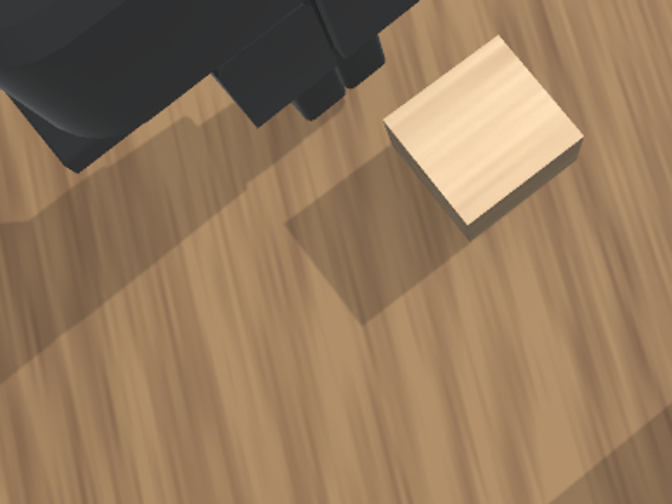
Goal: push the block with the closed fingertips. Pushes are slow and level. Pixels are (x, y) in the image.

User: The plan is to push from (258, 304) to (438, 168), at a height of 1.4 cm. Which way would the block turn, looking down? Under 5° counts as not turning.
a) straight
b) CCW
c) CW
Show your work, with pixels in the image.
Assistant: In the image, it goes mostly right.
The center of mass is at (483, 140). Projected to the push's height, it's at (483, 134).
The push's line passes through the center of mass.
Pushing right, through the center of mass, slides it with almost no turn.
Answer: a
